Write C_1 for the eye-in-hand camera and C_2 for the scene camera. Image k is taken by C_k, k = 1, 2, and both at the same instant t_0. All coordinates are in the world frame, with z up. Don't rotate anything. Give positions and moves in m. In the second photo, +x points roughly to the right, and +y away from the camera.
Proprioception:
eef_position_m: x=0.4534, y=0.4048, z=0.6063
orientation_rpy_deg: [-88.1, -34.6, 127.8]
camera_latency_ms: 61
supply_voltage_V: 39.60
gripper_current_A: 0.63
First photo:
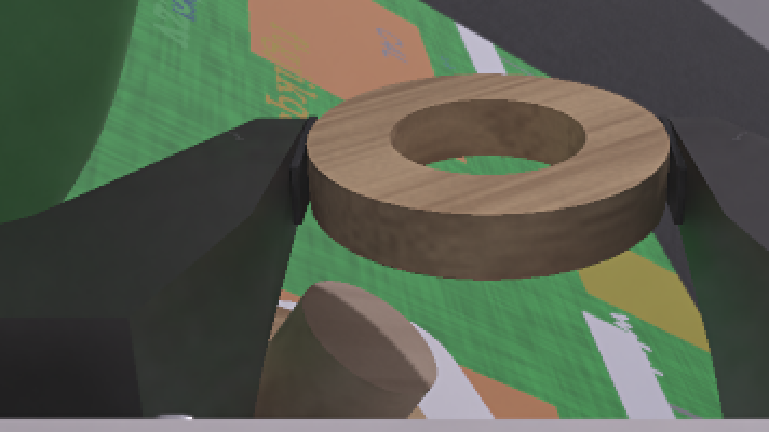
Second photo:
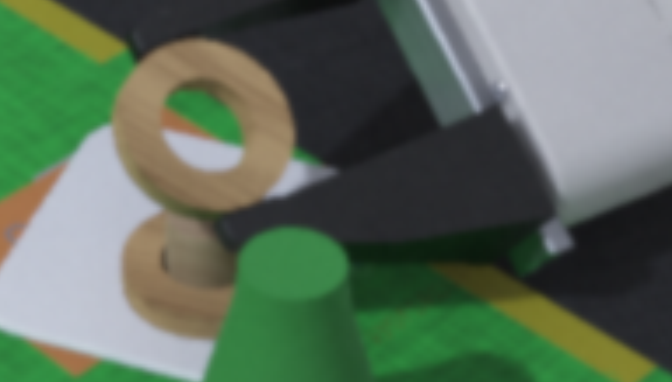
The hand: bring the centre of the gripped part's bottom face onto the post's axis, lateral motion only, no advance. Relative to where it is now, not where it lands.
x=0.0024, y=0.0001, z=0.0000
